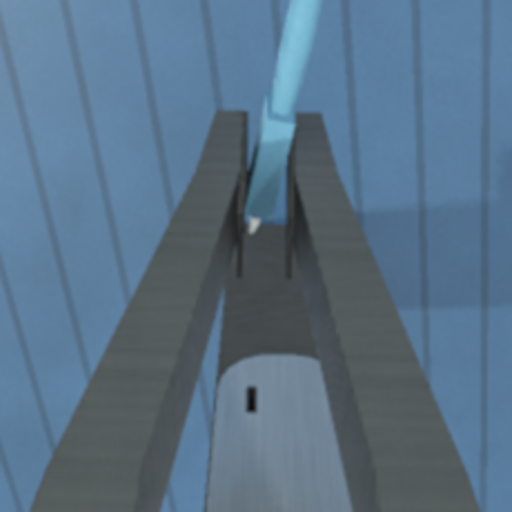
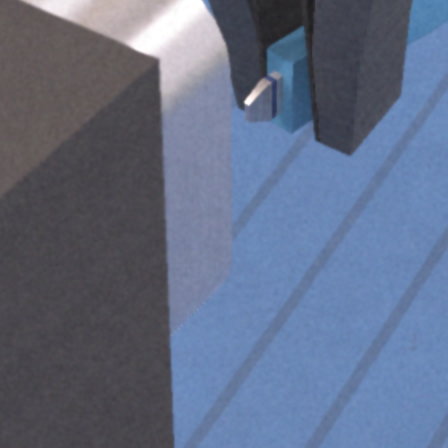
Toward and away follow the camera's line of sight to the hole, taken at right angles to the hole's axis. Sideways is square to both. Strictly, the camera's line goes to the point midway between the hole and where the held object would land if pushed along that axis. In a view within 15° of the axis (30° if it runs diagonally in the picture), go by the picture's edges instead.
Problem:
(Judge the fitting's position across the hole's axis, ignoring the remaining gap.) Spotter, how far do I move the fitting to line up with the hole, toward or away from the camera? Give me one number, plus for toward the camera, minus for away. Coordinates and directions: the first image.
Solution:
+9.4 mm
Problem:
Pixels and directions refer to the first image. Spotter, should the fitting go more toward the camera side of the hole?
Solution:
Yes
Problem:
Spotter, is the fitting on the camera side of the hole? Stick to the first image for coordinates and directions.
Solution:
No
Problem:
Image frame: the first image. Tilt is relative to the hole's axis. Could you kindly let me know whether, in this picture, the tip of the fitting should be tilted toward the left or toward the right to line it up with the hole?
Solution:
The tip should be tilted toward the right.
